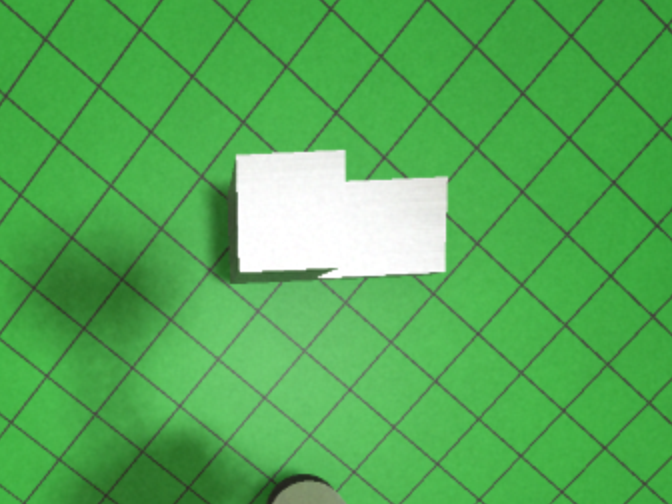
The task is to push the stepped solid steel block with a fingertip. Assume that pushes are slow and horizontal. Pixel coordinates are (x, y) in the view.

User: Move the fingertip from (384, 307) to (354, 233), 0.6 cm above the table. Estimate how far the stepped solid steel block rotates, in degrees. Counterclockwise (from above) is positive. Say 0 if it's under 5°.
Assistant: 29
